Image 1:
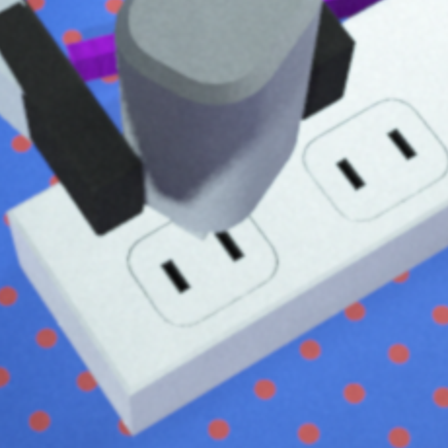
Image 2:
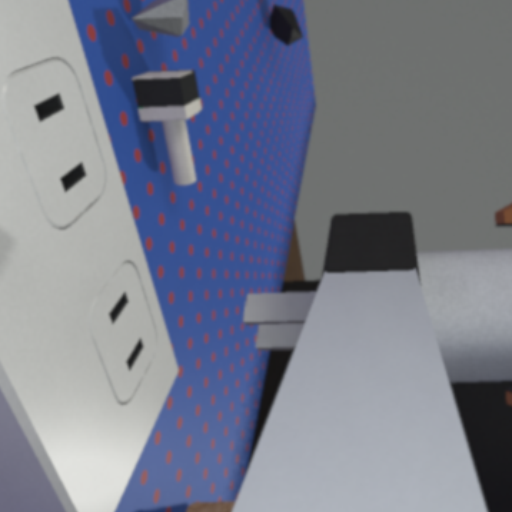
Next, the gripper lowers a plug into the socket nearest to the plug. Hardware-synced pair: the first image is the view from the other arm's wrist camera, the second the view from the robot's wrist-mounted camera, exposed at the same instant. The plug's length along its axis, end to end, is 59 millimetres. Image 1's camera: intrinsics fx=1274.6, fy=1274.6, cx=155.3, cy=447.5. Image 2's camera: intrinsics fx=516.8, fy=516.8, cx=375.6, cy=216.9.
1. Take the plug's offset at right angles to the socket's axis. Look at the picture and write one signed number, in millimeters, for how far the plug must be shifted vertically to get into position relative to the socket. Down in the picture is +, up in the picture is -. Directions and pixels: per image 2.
+1 mm
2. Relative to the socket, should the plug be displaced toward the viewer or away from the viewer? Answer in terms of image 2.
Toward the viewer
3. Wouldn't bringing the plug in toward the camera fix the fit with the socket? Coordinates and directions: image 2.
Yes
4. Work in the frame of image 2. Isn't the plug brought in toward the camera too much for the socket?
No
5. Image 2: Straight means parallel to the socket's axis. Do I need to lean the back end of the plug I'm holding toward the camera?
Yes.
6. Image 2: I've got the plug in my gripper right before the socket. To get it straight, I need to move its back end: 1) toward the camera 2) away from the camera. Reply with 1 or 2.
1
